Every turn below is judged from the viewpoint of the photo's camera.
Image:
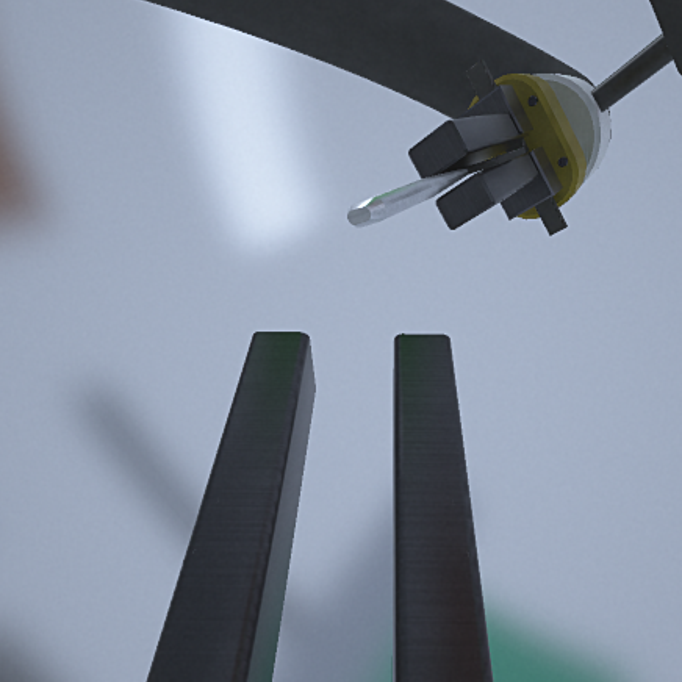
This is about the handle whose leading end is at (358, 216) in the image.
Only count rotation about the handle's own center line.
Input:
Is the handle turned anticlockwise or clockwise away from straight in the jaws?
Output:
Clockwise

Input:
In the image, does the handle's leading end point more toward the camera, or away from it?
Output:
Toward
